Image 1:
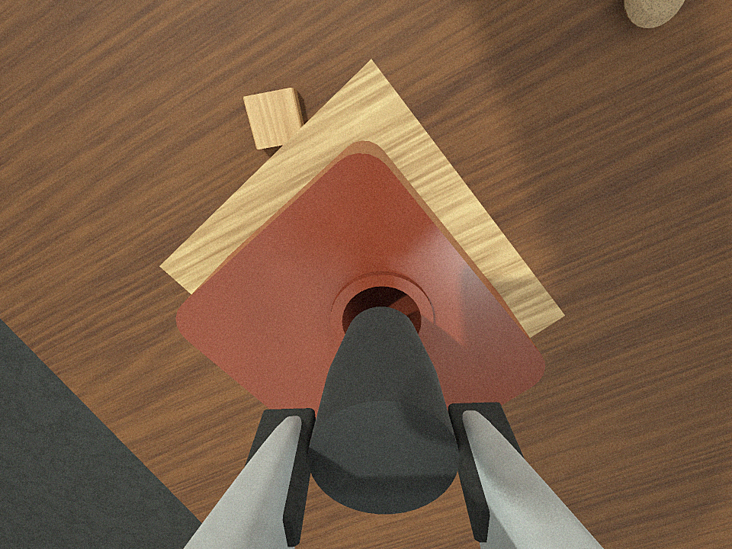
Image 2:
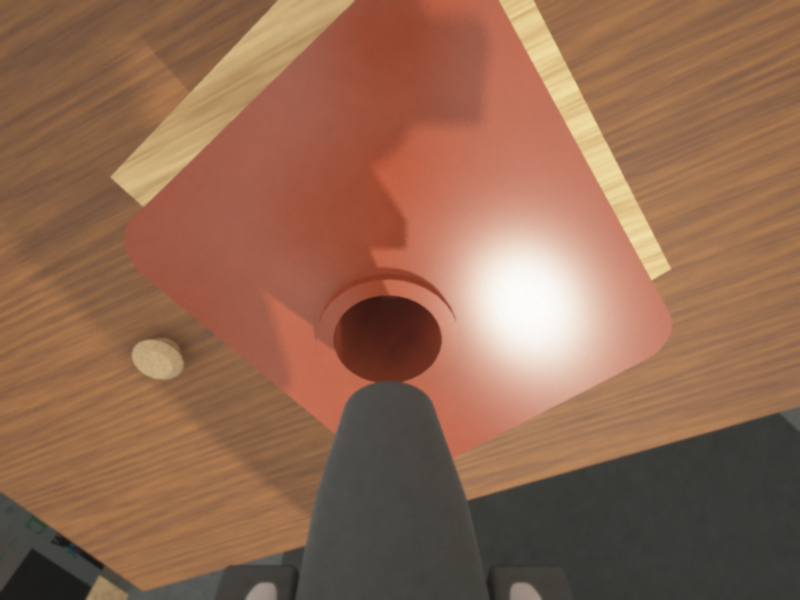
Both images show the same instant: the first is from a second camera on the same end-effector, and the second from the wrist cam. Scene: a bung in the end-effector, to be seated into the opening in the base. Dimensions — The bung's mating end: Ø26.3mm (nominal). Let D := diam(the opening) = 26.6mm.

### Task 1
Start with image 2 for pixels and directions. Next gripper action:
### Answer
Move the bung 6 mm toward the viewer. Then guide it straight in.
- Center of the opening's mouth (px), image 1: (381, 322)
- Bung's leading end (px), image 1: (381, 337)
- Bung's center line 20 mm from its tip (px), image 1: (382, 381)
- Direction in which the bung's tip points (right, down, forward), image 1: [0.03, -0.38, 0.92]
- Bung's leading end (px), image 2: (389, 415)
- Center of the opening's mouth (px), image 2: (387, 342)
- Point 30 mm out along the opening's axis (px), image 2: (387, 439)
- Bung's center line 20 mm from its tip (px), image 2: (390, 503)
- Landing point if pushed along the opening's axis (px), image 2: (389, 360)
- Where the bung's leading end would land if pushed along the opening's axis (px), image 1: (380, 307)
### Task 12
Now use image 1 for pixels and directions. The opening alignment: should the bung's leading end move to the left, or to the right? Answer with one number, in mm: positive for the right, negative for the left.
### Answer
0
